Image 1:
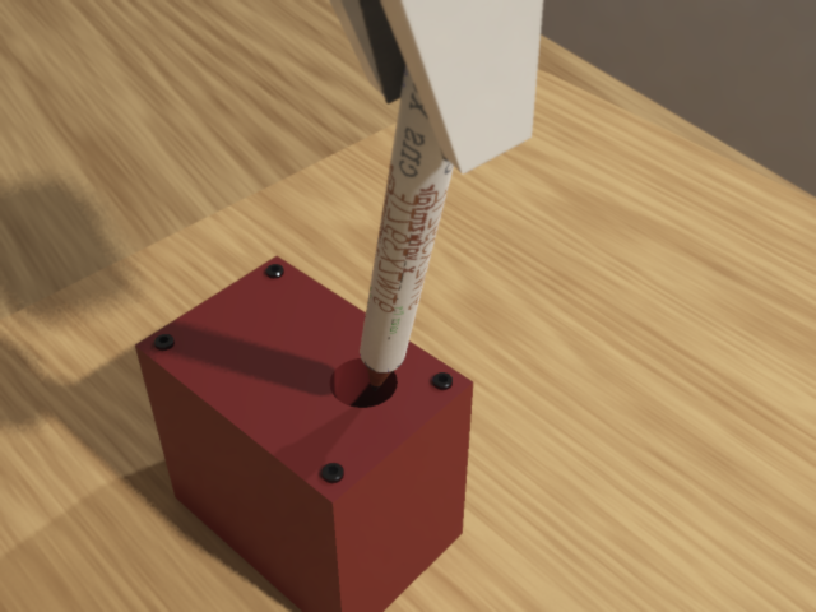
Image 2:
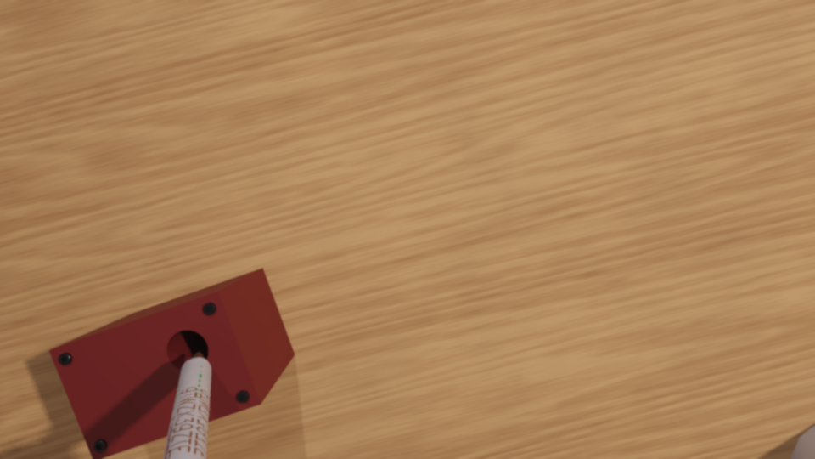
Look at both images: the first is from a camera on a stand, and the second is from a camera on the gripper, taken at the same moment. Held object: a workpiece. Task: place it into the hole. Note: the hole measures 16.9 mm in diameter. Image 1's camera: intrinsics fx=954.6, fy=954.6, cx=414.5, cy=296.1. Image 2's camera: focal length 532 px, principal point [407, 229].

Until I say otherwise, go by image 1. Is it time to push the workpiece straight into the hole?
No. Tilt the workpiece's tail end 5 degrees left and 18 degrees away from the camera, pivoting on its leading end. Shift the workpiece 2.6 mm left and 5.0 mm away from the camera. Then push it straight in.
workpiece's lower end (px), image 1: [374, 389]
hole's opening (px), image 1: [363, 382]
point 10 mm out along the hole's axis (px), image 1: [362, 354]
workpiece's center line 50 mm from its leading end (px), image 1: [396, 286]
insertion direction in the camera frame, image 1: [-0.01, 0.74, 0.67]
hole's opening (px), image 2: [187, 350]
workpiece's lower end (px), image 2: [199, 352]
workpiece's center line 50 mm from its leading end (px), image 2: [191, 405]
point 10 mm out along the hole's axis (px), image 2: [176, 358]
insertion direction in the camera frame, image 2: [0.00, -0.07, 1.00]
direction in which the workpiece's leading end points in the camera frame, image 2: [-0.32, -0.12, 0.94]
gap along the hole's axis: 2.7 mm
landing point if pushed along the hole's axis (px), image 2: [201, 350]
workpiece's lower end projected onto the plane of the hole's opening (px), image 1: [374, 396]
